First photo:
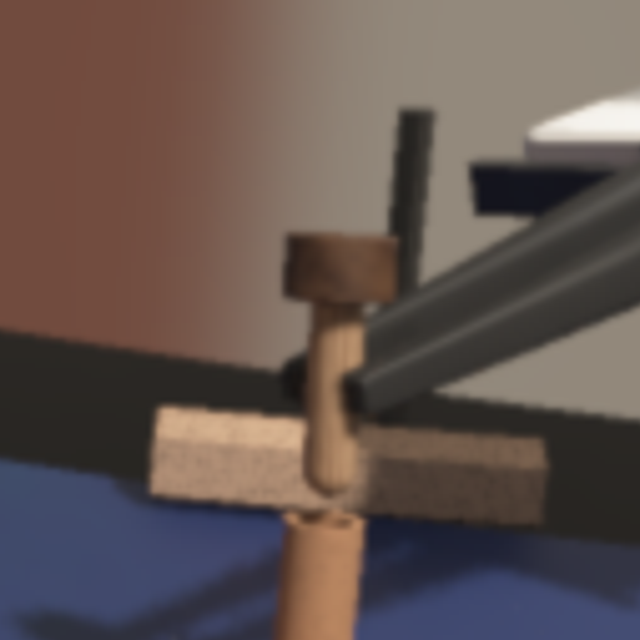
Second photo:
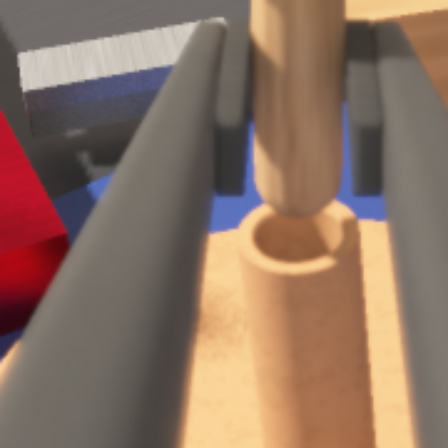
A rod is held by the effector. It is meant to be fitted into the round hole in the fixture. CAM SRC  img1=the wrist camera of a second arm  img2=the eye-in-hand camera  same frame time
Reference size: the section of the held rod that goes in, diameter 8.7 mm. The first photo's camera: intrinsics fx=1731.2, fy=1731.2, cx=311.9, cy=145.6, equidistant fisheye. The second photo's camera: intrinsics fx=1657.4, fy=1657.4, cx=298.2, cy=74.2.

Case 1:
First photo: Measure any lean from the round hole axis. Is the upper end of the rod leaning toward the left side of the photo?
Yes
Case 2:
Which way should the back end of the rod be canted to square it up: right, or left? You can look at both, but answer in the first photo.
It should be canted right.
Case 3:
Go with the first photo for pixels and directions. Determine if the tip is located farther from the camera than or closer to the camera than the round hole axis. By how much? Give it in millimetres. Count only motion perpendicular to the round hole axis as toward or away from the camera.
0.7 mm farther
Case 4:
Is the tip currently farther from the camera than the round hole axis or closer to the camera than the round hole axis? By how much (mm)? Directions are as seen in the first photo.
0.7 mm farther
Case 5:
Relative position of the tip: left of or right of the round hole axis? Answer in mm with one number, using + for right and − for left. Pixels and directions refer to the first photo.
0.2
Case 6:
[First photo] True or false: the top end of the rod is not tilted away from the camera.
False
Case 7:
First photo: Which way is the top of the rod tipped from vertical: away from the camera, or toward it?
away
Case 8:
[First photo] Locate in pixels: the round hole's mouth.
x=324, y=519
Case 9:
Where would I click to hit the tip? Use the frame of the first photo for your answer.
x=328, y=496
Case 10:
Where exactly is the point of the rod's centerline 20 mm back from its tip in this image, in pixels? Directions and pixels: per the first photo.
x=334, y=372
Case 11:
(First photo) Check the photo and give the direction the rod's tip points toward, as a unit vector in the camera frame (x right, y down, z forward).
[-0.05, 1.00, -0.02]
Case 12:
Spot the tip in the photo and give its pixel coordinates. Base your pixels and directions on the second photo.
x=298, y=208
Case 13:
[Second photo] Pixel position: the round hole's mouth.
x=298, y=233
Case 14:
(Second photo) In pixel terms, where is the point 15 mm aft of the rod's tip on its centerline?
x=298, y=85
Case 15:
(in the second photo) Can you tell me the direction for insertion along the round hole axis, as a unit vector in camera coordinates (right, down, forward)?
[0.08, 0.83, 0.55]
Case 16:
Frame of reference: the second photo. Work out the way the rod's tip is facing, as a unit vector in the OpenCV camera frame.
[0.00, 0.83, 0.56]
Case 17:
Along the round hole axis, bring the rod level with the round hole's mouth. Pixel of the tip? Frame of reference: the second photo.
x=301, y=236
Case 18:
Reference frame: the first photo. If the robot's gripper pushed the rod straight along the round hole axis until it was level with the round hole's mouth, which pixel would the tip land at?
x=326, y=518
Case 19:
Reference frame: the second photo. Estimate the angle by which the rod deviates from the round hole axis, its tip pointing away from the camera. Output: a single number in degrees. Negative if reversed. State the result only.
1
